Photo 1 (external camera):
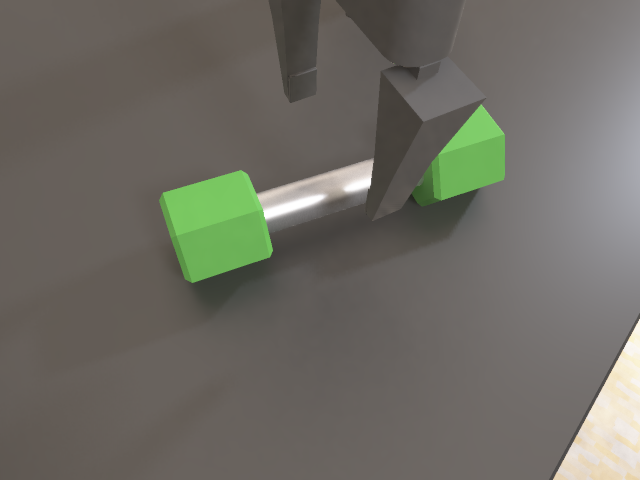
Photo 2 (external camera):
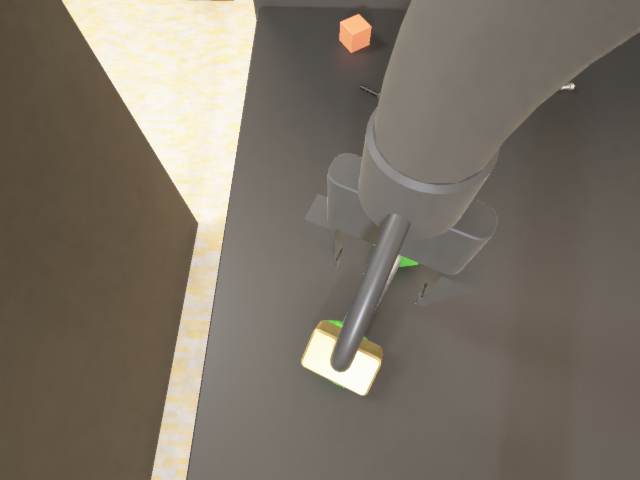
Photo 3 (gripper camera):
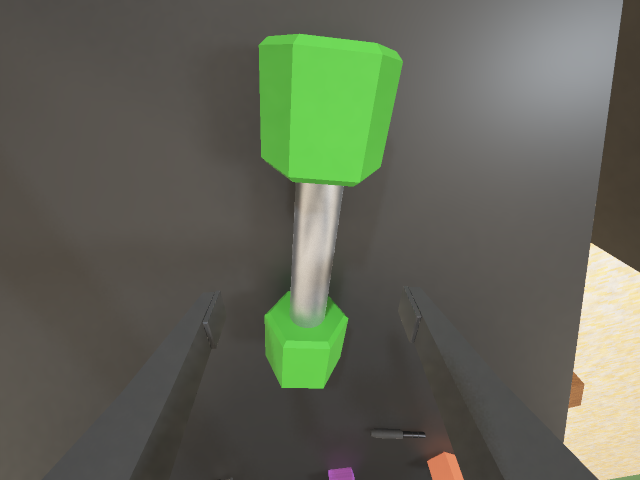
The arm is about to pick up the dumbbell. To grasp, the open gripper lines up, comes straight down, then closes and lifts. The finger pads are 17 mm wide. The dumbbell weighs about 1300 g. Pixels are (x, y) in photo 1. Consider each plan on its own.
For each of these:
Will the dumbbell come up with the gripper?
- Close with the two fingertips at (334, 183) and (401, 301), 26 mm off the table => No.
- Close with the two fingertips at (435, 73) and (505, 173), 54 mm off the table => No.
